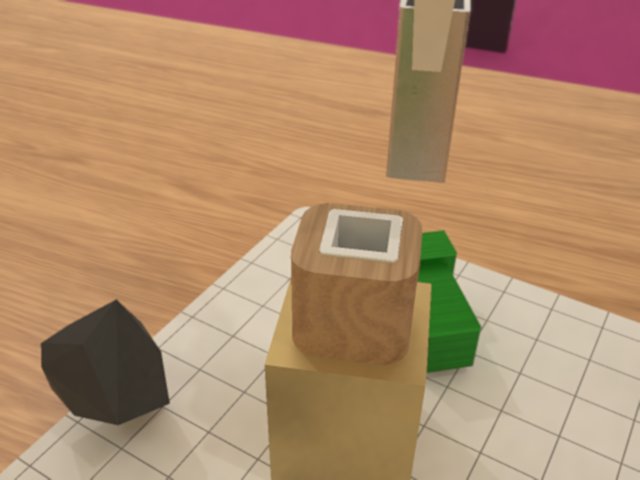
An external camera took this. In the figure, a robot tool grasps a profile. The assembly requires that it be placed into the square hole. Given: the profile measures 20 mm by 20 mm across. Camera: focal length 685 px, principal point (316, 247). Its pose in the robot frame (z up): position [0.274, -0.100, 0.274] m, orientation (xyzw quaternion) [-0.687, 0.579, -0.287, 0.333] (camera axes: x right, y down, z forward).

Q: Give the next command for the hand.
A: Move the profile 17.3 mm left and 2.7 mm toward the camera. Then slide it straight in.
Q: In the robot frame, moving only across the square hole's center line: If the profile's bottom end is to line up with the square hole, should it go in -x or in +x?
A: -x
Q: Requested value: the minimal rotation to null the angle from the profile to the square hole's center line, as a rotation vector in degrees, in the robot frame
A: [0, 0, 0]
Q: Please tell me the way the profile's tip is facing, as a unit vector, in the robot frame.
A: [0.00, 0.00, -1.00]
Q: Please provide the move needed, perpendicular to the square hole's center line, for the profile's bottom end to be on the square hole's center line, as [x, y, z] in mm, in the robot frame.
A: [-3.3, 17.2, 0.0]
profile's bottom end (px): (416, 165)
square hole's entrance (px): (362, 233)
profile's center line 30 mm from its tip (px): (425, 84)
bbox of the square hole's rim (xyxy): [331, 214, 391, 252]
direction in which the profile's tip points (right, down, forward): [-0.01, 0.79, 0.61]
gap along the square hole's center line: 29.3 mm
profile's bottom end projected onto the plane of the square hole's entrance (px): (409, 232)
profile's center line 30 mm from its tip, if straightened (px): (425, 84)
